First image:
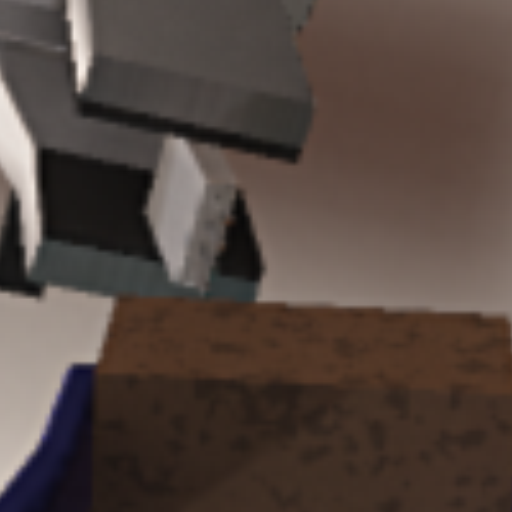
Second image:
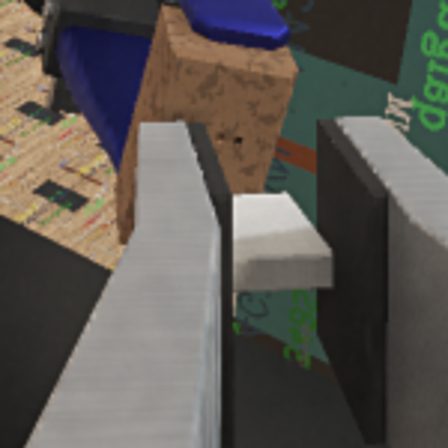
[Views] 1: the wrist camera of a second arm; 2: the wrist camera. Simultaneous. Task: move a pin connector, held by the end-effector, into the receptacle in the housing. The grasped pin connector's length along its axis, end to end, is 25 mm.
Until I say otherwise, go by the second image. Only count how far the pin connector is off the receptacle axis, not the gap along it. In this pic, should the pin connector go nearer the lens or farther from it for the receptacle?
Farther
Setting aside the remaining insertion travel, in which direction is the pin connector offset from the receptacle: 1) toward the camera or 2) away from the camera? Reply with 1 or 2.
1
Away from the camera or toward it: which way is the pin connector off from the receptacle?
toward
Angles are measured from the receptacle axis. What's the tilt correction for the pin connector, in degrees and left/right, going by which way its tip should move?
6° right
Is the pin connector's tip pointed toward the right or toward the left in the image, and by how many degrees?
Toward the left, 6°
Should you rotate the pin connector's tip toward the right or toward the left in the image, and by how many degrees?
Toward the right, 6°
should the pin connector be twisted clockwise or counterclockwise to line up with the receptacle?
clockwise
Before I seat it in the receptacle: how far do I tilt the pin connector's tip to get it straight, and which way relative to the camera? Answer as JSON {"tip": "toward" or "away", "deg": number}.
{"tip": "toward", "deg": 13}
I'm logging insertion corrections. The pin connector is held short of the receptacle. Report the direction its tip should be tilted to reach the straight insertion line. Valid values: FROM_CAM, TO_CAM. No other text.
TO_CAM
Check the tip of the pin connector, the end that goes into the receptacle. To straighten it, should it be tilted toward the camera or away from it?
Toward the camera
